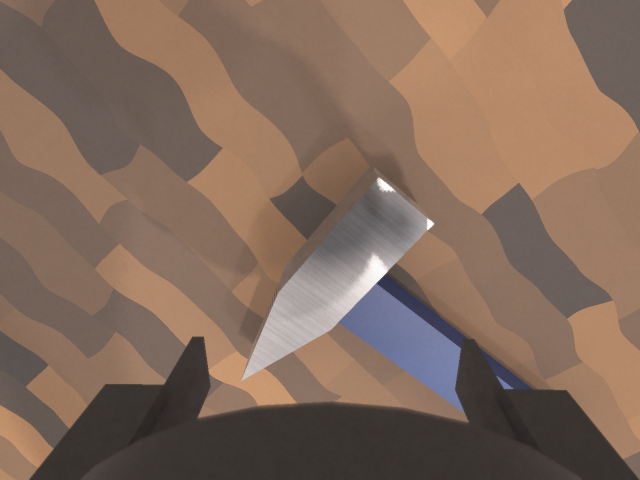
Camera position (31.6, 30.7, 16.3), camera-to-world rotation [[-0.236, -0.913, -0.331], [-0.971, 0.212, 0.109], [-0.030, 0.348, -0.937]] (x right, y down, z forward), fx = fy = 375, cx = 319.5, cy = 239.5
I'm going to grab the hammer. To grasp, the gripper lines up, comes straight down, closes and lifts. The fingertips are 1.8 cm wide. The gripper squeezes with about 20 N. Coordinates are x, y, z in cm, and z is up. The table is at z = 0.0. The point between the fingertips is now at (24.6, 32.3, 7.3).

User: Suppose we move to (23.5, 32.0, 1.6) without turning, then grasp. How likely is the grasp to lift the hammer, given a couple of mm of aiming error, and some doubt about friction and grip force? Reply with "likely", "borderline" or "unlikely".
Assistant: borderline

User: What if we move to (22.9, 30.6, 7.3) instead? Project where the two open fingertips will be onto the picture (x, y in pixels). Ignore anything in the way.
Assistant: (279, 395) and (521, 399)

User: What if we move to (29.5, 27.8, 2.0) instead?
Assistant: (320, 143) and (518, 141)

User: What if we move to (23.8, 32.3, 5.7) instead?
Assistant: (230, 350) and (445, 352)
